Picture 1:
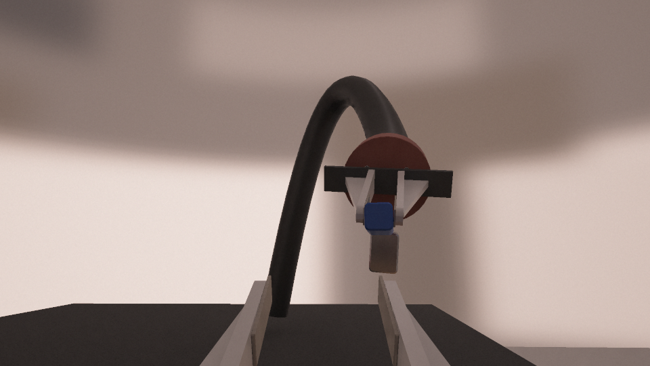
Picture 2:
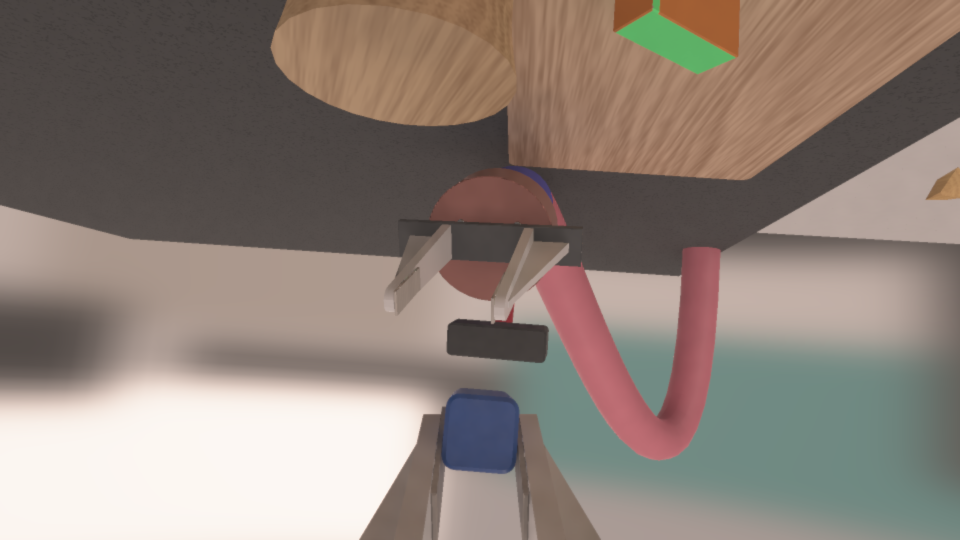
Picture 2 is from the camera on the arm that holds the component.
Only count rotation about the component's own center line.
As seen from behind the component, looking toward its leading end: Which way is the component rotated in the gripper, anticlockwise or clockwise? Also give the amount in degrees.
Clockwise, 5°

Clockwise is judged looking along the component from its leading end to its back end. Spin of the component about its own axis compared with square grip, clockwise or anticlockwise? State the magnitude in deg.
Anticlockwise, 5°

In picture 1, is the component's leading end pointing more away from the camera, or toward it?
Toward

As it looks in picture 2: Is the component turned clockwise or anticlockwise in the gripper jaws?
Clockwise
